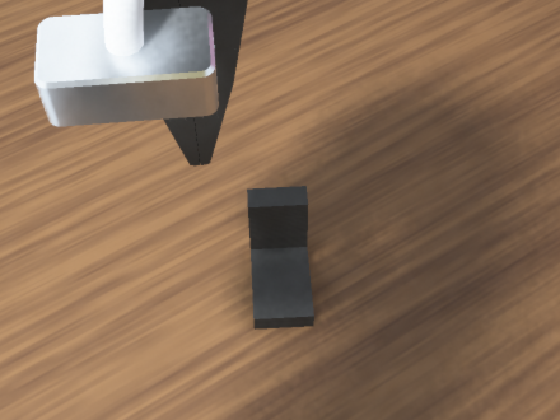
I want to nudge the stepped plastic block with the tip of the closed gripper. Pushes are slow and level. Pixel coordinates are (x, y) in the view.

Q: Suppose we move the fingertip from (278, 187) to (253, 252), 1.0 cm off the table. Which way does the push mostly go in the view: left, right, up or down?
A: down

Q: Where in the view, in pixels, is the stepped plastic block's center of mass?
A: (279, 250)

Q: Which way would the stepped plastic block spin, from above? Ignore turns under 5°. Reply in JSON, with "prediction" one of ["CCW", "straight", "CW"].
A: {"prediction": "CCW"}
